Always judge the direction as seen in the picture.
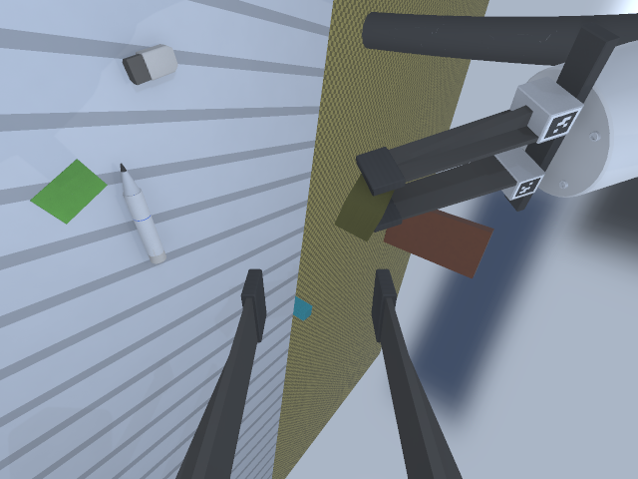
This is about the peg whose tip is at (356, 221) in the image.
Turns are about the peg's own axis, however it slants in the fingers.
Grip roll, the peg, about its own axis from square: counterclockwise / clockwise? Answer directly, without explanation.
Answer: clockwise
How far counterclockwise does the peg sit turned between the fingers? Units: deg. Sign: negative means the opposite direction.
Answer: -20.5
